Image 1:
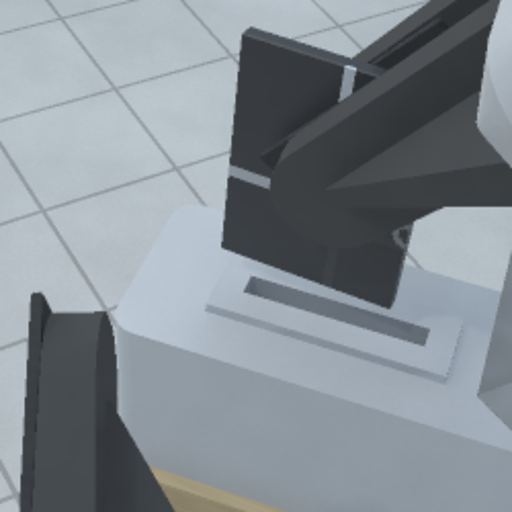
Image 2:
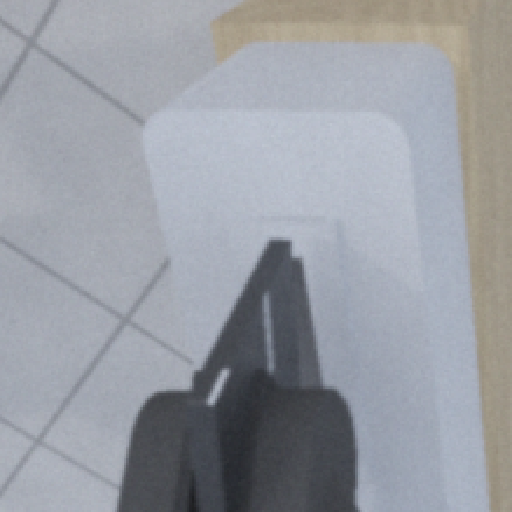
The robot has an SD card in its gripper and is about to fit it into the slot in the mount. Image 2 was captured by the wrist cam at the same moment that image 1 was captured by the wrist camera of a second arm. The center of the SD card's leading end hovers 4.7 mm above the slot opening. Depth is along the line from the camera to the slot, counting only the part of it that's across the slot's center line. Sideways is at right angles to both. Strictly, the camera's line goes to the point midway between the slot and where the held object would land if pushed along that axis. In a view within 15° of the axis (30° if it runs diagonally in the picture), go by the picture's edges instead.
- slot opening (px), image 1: [336, 310]
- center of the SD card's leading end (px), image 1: [306, 274]
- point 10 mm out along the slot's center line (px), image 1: [345, 257]
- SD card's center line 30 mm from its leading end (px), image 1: [340, 75]
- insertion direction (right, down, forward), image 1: [-0.07, 0.66, 0.75]
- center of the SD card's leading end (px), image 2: [288, 345]
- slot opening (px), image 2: [304, 362]
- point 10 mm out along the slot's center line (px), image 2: [278, 409]
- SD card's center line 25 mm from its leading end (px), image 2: [233, 480]
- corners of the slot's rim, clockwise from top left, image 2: [270, 257], [302, 257], [335, 458], [306, 457]
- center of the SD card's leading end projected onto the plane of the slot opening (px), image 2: [300, 324]
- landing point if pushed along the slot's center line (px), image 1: [303, 299]

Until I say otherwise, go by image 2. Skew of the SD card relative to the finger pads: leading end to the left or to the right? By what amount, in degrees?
left, 5°

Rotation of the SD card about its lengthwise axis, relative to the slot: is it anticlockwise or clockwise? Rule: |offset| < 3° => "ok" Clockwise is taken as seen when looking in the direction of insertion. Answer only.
clockwise

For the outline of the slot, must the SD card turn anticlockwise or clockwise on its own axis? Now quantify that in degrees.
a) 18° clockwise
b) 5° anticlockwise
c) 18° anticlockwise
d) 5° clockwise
b

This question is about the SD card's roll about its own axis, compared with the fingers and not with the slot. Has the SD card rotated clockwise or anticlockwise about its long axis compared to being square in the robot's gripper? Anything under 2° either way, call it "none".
clockwise

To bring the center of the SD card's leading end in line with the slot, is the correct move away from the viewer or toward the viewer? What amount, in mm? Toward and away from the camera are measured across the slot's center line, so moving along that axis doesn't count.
away, 4.1 mm

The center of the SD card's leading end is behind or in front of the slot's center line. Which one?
in front

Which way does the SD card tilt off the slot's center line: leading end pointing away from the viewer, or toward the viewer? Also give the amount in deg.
away, 3°

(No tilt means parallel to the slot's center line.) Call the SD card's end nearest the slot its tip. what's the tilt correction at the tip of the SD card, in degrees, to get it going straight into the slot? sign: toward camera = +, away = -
+3°

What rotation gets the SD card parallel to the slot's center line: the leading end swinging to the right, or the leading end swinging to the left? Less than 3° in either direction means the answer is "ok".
right

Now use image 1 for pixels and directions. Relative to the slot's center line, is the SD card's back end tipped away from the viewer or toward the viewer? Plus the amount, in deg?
away, 5°

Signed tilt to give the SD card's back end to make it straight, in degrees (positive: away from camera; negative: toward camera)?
-5°

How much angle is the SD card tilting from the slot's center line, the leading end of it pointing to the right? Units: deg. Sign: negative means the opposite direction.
-1
